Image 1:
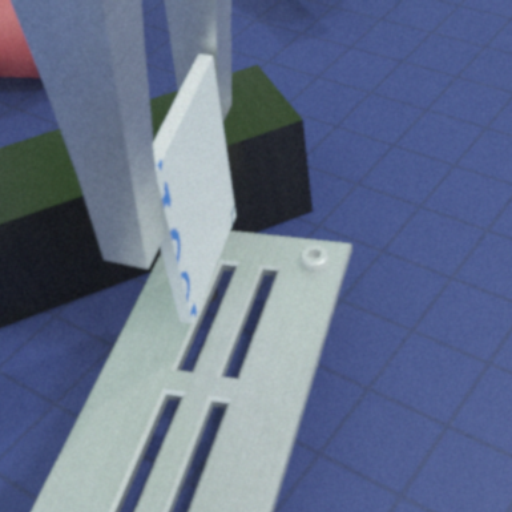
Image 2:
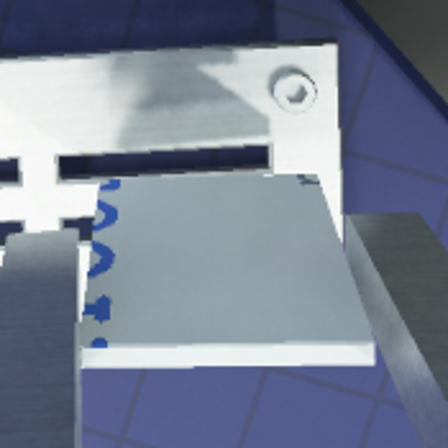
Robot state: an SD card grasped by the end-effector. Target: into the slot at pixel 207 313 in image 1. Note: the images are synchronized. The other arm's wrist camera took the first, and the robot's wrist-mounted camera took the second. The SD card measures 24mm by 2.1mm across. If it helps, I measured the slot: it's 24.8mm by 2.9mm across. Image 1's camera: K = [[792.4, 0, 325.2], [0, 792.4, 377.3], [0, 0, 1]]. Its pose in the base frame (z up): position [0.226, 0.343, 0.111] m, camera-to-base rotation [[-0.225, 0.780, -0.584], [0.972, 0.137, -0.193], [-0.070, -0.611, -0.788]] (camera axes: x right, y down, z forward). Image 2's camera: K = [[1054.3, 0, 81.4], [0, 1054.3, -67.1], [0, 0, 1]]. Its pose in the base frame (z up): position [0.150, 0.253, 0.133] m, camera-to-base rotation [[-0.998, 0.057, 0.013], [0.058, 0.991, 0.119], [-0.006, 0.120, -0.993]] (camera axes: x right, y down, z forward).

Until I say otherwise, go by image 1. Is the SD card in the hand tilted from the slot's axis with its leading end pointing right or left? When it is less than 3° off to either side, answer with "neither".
neither
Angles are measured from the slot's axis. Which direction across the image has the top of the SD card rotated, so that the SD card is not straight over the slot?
Right
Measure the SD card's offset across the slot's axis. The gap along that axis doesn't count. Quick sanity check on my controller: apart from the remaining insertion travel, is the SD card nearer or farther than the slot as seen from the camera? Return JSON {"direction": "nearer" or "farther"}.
{"direction": "farther"}
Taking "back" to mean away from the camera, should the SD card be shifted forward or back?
forward
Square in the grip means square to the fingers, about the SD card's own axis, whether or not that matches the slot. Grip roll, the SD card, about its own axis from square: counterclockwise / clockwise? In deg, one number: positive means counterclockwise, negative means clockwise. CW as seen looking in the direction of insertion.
0
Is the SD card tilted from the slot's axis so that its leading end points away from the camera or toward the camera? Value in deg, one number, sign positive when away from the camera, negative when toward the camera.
+6
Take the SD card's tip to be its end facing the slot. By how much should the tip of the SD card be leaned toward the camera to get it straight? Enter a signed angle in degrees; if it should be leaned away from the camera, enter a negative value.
6°
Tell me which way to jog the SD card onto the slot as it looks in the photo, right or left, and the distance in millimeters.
Left, 2.3 millimeters
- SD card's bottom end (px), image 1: (209, 267)
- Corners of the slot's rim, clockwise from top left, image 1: (221, 262), (236, 263), (191, 370), (175, 368)
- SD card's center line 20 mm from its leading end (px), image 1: (191, 176)
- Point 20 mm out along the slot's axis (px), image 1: (182, 223)
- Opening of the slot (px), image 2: (164, 164)
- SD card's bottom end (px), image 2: (207, 184)
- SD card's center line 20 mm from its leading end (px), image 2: (217, 278)
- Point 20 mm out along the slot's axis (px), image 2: (178, 232)
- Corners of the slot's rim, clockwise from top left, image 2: (58, 158), (269, 146), (270, 170), (59, 181)
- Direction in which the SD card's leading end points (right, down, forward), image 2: [0.07, -0.20, 0.98]
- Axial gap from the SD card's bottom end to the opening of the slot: 6.8 mm
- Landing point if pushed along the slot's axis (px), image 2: (201, 163)
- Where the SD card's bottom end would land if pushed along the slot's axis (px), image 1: (216, 295)
